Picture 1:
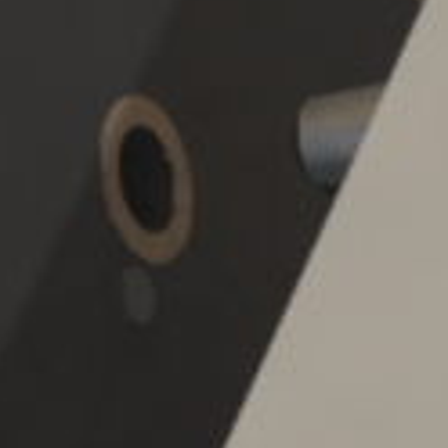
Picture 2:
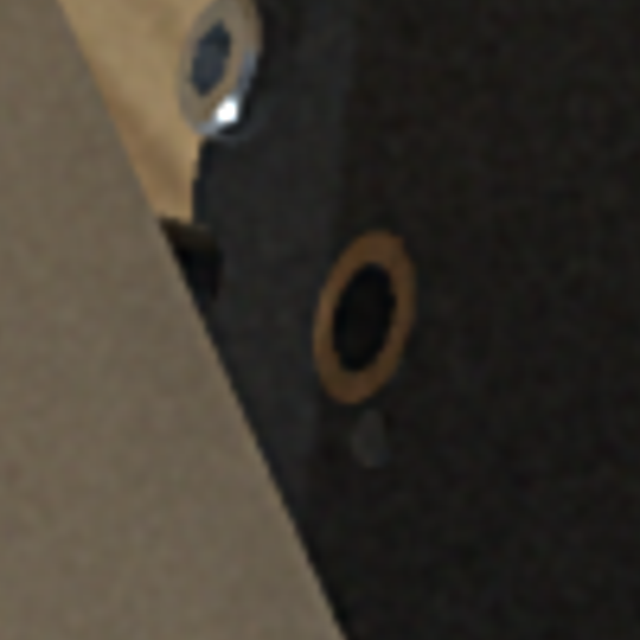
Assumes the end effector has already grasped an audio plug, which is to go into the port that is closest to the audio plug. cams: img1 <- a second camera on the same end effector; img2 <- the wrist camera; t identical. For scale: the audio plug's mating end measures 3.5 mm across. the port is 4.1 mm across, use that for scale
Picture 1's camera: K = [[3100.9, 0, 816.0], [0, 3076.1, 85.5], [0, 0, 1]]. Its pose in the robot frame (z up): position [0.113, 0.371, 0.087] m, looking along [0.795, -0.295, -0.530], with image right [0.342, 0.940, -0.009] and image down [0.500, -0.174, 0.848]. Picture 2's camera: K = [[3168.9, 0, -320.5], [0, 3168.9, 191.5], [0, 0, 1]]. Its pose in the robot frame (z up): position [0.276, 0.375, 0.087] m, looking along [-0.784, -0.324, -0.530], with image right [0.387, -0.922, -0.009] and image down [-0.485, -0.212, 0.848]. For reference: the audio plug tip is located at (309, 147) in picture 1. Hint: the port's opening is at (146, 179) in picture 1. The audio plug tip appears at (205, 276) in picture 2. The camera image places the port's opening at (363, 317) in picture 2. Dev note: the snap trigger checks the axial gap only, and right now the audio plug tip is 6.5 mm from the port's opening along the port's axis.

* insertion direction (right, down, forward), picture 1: [-0.94, 0.17, 0.29]
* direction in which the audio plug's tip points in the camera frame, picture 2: [0.92, 0.21, 0.32]
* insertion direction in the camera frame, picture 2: [0.92, 0.21, 0.32]
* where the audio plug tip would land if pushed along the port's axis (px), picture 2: (364, 314)
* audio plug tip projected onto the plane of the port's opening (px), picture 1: (148, 177)
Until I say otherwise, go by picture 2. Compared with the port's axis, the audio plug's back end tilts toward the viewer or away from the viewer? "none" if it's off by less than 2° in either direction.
none
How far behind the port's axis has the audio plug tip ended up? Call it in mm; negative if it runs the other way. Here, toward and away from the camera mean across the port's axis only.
0.0
